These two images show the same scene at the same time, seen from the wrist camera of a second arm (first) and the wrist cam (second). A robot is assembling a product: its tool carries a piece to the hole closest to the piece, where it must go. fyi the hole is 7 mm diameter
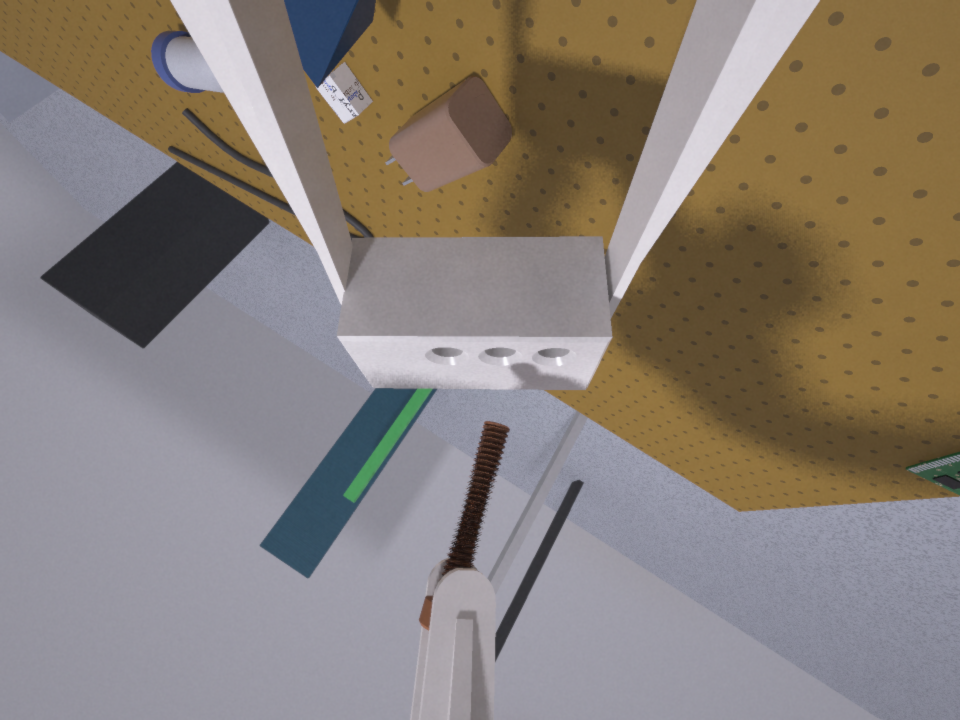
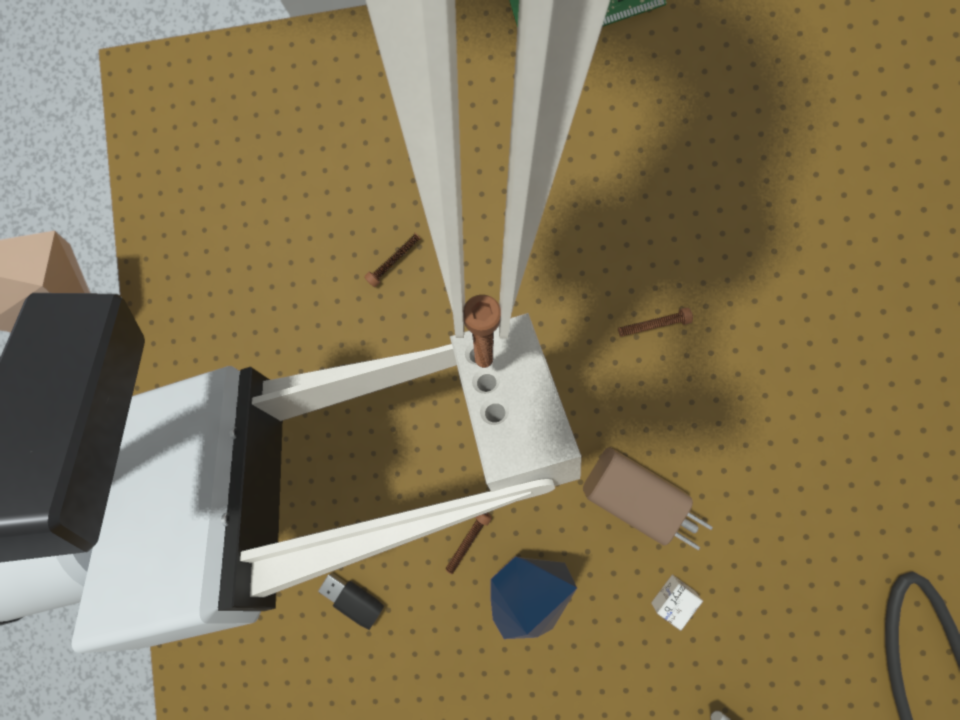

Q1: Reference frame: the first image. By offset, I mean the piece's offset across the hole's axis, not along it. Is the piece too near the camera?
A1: No
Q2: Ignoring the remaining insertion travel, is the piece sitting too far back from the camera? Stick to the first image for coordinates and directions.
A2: Yes.
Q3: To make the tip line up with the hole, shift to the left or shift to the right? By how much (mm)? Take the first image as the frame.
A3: 0.5 mm right
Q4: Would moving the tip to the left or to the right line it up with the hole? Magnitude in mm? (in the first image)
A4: 0.5 mm right
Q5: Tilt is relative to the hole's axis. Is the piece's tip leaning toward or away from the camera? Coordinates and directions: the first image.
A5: It's leaning toward the camera.
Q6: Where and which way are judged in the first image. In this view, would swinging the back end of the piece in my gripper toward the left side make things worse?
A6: Yes
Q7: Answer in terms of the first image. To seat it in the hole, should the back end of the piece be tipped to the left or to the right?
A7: right
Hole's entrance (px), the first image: (500, 356)
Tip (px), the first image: (497, 425)
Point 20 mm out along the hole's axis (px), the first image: (499, 445)
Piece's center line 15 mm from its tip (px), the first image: (478, 494)
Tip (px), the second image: (484, 359)
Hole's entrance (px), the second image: (486, 380)
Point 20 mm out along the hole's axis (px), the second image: (475, 352)
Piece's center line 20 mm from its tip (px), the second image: (483, 339)
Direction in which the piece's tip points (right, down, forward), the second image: [0.03, 0.29, 0.96]
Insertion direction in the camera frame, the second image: [0.17, 0.49, 0.85]
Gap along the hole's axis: 15.2 mm
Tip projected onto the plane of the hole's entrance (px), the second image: (491, 380)
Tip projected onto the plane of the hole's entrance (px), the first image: (497, 360)
